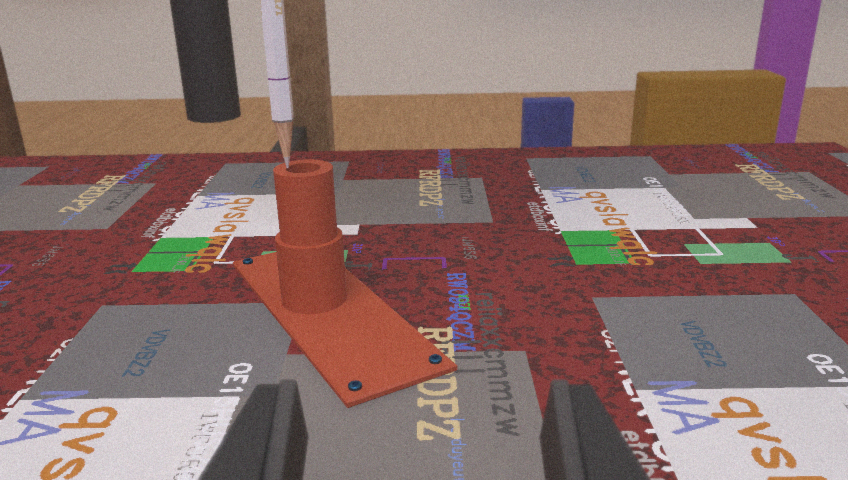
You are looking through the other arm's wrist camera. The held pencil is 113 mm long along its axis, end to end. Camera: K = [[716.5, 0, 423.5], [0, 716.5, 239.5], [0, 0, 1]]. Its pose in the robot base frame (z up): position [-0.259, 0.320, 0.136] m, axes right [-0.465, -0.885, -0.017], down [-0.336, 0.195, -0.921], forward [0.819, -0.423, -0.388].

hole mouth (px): (303, 167)
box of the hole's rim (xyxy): [285, 163, 320, 173]
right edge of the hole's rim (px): (320, 166)
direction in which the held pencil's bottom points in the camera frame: [0.02, 0.92, 0.39]
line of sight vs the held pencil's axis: 73°
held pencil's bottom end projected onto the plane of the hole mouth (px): (288, 179)

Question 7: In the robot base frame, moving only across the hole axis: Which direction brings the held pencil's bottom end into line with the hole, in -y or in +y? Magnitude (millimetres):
-y, 9.0 mm

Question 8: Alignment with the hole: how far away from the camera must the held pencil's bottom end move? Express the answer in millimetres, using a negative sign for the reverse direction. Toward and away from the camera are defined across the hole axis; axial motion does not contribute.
+12.8

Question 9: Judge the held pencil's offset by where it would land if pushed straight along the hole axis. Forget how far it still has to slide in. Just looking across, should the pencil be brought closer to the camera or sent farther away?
farther away

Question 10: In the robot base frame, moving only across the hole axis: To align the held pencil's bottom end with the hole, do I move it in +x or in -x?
+x

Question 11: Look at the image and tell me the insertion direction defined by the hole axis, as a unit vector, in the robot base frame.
[0.00, 0.00, -1.00]

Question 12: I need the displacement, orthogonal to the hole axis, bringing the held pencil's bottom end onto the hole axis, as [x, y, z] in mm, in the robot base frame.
[10.7, -9.0, 0.0]

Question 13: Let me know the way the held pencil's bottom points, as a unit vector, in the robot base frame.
[0.00, 0.00, -1.00]
